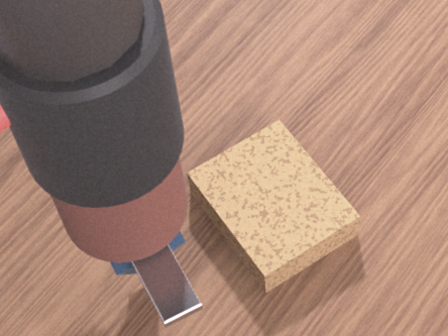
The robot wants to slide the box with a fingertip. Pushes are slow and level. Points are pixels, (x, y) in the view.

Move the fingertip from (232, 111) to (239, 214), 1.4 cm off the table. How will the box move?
It slides, and turns counterclockwise by about 25° (seen from above).
